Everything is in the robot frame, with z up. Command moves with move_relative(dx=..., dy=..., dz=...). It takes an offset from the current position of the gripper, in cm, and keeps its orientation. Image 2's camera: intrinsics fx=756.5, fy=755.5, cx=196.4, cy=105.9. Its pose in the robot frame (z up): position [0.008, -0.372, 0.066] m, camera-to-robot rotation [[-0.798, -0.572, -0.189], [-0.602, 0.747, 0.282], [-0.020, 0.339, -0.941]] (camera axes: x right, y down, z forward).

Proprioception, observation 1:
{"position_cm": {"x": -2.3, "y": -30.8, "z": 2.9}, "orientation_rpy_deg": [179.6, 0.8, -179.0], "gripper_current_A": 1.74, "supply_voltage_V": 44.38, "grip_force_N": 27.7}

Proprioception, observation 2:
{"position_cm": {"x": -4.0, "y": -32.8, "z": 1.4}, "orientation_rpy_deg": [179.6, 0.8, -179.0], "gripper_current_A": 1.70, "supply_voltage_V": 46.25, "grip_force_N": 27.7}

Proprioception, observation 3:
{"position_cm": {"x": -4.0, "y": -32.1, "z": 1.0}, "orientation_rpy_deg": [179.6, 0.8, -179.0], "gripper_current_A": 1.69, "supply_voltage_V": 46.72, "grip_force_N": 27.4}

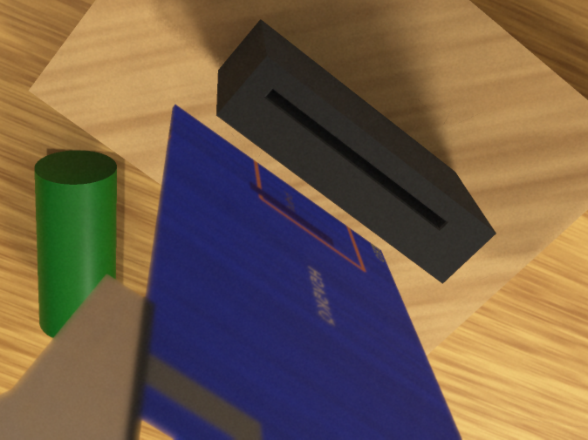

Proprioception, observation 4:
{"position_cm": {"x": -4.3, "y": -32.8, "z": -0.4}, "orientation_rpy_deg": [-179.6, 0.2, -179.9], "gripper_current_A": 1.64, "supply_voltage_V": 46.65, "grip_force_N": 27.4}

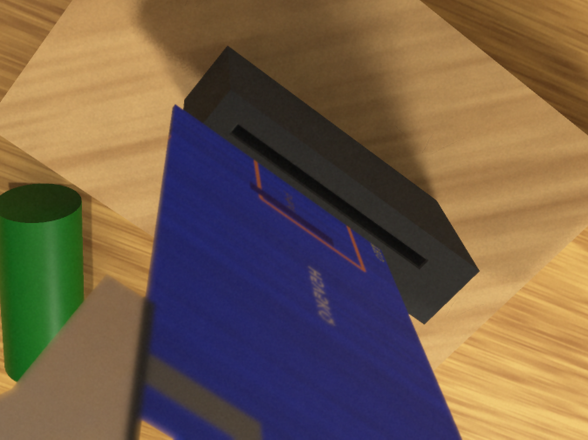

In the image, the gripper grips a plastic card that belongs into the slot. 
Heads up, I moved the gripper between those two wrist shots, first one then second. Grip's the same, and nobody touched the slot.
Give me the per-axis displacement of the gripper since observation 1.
{"x": -2.0, "y": -2.0, "z": -3.3}

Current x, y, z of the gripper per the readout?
{"x": -4.3, "y": -32.8, "z": -0.4}
